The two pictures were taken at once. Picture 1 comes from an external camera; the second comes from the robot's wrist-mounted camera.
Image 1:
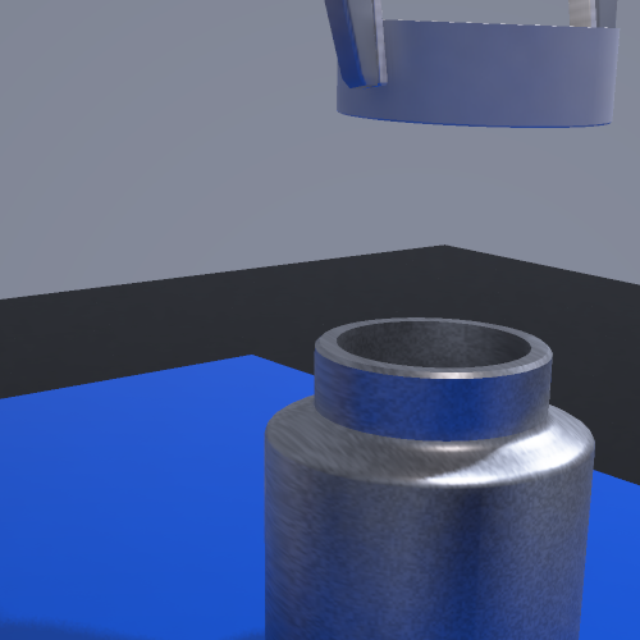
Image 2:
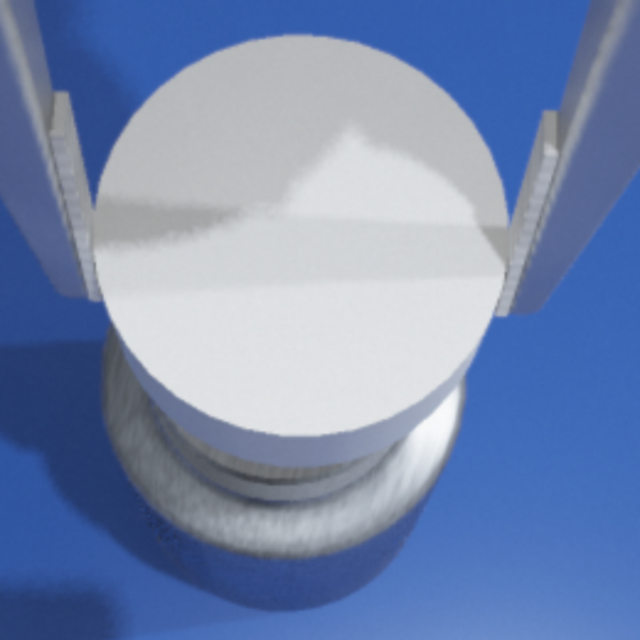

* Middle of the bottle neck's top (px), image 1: x=433, y=342
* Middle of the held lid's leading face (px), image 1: x=474, y=116
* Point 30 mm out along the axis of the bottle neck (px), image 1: x=440, y=170
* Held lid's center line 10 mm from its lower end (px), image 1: x=477, y=52
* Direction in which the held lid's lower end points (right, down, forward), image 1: [-0.04, 0.95, 0.32]
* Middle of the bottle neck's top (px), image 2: x=283, y=346
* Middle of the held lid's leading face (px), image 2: x=299, y=282
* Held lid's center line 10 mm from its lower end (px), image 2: x=300, y=249
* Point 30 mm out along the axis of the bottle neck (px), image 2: x=283, y=269
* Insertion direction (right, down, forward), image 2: [-0.01, 0.09, 1.00]
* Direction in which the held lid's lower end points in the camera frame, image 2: [-0.01, 0.09, 1.00]
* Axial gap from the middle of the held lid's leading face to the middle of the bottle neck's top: 39.3 mm
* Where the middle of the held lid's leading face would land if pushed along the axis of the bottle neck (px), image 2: x=295, y=382
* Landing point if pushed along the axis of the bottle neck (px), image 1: x=462, y=347
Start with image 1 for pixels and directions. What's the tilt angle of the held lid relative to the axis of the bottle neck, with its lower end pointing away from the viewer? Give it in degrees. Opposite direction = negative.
0
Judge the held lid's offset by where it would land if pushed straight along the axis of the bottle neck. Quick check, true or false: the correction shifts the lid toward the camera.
False
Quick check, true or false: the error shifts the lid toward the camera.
True
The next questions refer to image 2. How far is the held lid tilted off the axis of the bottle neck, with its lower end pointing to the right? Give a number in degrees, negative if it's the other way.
0
